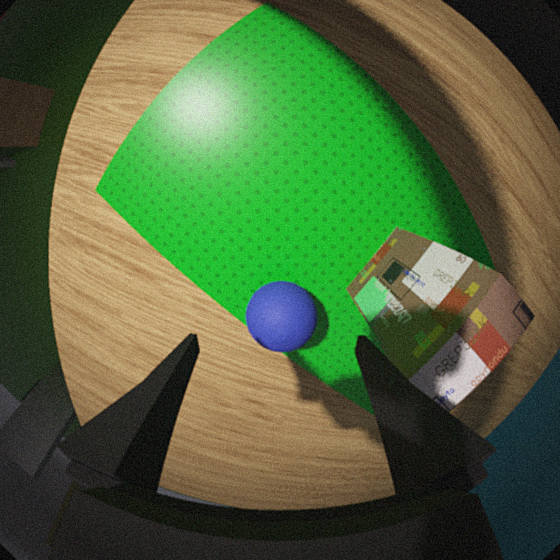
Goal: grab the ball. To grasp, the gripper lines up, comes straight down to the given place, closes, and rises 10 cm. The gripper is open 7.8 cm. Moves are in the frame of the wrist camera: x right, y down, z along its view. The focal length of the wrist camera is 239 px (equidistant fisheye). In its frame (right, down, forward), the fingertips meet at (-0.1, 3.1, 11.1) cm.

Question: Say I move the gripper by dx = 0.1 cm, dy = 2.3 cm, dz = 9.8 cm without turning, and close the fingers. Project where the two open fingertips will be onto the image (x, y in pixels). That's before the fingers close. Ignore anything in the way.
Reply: (236, 339) and (322, 339)

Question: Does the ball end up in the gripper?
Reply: No.

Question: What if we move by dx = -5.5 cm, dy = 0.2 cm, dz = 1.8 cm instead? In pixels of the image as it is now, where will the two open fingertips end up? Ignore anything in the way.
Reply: (129, 331) and (248, 340)

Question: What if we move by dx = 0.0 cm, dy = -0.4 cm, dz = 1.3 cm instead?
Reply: (206, 328) and (348, 330)

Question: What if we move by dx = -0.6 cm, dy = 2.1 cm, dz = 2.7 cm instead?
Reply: (206, 362) and (331, 364)

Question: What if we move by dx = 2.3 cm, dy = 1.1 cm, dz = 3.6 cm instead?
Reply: (252, 346) and (370, 344)
